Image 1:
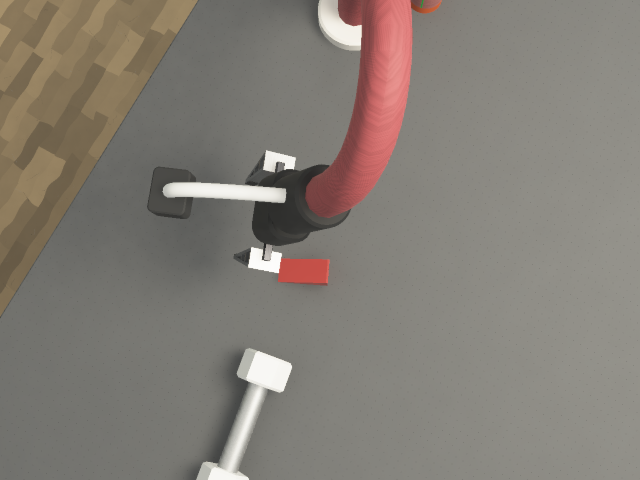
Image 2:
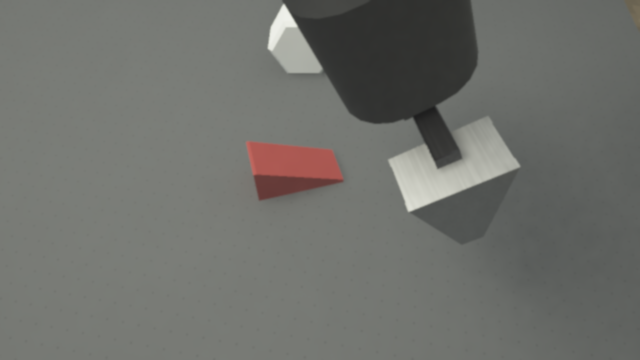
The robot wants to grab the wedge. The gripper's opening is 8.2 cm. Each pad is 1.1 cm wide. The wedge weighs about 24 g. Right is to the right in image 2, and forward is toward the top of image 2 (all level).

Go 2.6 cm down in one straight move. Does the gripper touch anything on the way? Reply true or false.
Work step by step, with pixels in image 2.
Path of the gripper's tip: [437, 168] to [427, 194]
Height above the table: 4.6 cm to 2.0 cm
Nothing is in the way.
Answer: false
